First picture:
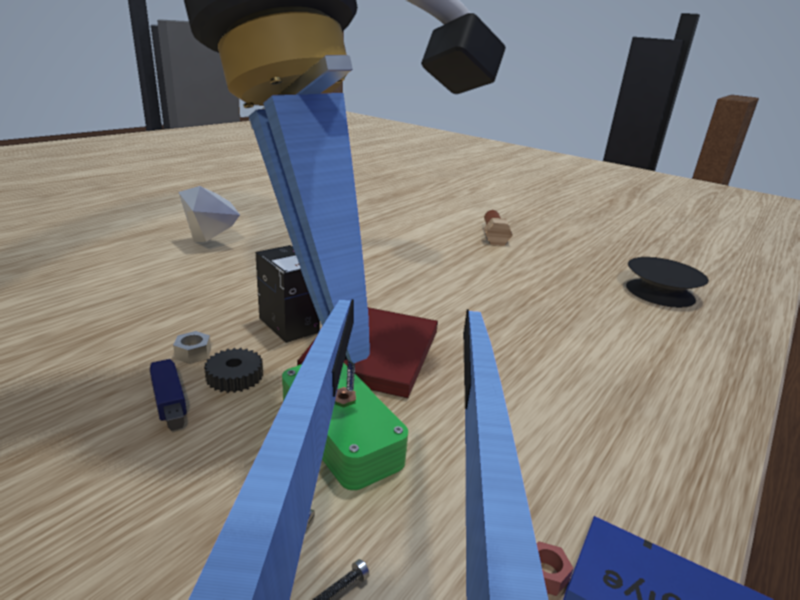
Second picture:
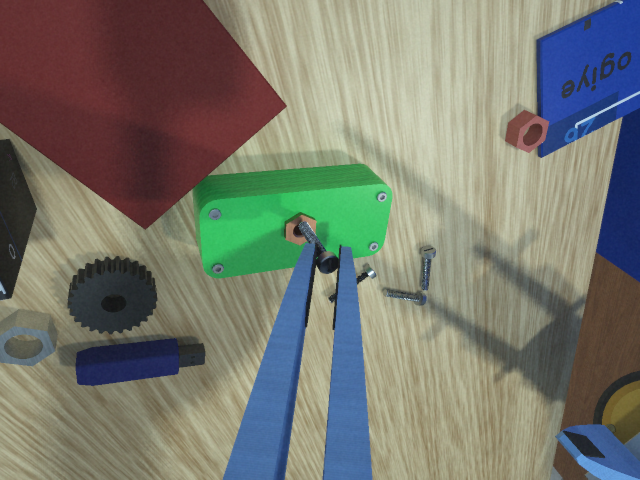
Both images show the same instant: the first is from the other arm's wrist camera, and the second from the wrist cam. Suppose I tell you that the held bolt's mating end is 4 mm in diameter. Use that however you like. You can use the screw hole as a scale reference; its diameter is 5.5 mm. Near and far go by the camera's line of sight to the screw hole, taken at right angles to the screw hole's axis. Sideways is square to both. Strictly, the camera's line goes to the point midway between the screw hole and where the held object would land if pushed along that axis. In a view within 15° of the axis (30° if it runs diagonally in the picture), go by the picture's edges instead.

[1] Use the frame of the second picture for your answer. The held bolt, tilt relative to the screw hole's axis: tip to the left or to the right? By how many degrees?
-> 1.1° left

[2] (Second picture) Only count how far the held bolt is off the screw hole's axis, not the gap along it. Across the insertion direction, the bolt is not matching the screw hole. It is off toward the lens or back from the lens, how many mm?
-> Toward the lens, 3.3 mm.

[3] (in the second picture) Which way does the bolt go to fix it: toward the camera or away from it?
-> Away from the camera, 3.3 mm.

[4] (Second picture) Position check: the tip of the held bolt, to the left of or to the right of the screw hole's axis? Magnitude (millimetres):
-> 1.7 mm right

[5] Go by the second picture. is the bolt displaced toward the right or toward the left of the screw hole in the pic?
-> toward the right
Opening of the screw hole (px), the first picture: (343, 395)
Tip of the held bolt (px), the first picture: (350, 389)
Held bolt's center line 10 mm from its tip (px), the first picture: (350, 373)
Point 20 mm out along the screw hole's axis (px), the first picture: (344, 362)
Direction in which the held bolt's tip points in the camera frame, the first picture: [-0.08, 0.88, 0.47]
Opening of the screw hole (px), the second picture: (301, 230)
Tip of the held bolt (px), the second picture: (303, 225)
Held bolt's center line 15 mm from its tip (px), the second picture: (317, 246)
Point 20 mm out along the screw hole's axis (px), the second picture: (318, 259)
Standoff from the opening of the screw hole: 2.5 mm
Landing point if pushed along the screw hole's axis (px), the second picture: (301, 222)
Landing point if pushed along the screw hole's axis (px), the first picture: (349, 392)
